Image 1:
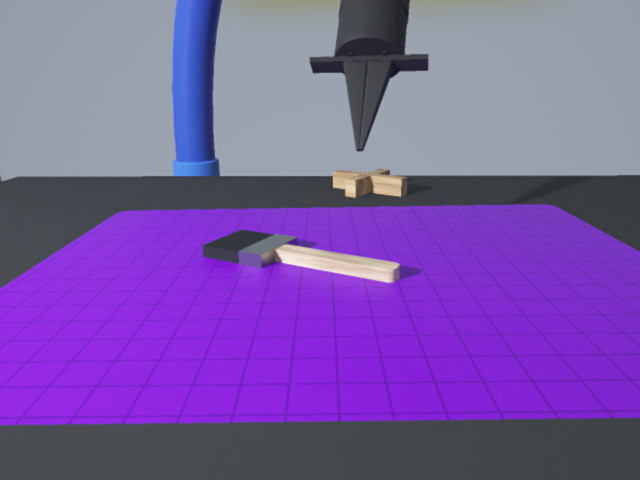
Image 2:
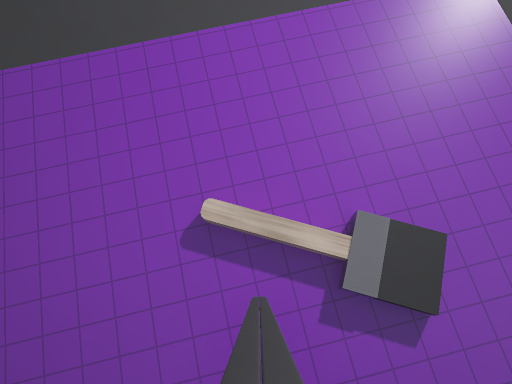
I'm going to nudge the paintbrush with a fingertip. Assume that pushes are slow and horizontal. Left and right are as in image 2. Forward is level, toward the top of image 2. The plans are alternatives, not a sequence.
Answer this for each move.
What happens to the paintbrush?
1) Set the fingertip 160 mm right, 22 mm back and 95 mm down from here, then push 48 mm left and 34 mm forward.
It slides along with almost no turn.
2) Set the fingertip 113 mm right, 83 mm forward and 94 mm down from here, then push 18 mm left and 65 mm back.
It slides, and turns clockwise by about 25° (seen from above).
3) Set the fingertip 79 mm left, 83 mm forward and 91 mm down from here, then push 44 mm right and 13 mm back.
It slides along with almost no turn.
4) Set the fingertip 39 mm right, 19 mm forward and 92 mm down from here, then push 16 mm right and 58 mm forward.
It slides, and turns clockwise by about 30° (seen from above).
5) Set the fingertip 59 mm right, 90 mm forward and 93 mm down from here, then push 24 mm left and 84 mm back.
It slides, and turns counterclockwise by about 35° (seen from above).
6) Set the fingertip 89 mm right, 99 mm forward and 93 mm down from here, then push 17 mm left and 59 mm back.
It slides along with almost no turn.
